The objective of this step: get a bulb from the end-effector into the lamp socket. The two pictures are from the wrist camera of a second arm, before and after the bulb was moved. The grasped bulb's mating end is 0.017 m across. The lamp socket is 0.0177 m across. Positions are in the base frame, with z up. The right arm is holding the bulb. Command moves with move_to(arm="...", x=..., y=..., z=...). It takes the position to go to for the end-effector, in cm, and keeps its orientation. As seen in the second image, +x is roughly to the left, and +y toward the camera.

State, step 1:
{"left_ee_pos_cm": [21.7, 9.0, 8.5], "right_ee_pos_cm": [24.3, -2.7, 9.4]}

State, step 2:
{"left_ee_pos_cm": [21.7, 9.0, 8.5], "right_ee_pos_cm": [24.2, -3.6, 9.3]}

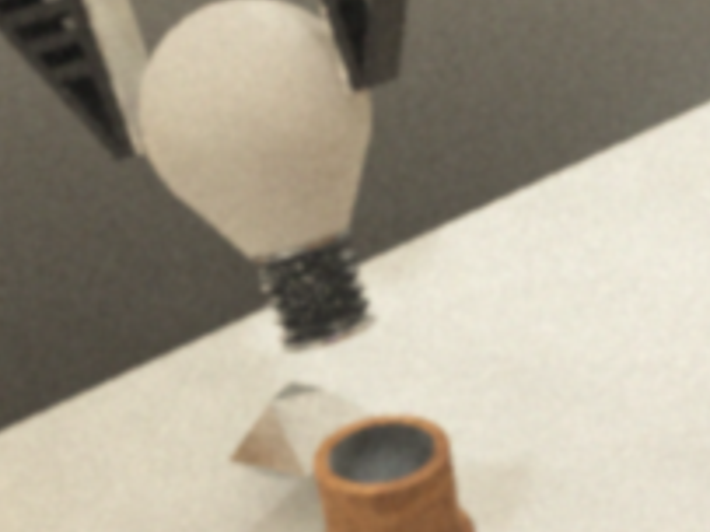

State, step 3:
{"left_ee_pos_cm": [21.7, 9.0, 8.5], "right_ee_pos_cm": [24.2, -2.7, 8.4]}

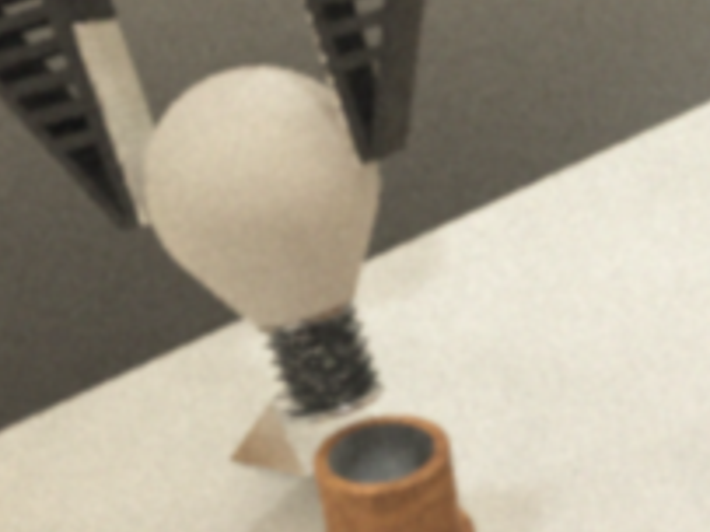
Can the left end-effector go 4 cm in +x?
move_to(arm="left", x=25.7, y=9.0, z=8.5)

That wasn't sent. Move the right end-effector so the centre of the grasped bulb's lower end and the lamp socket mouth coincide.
move_to(arm="right", x=23.5, y=-1.8, z=8.0)
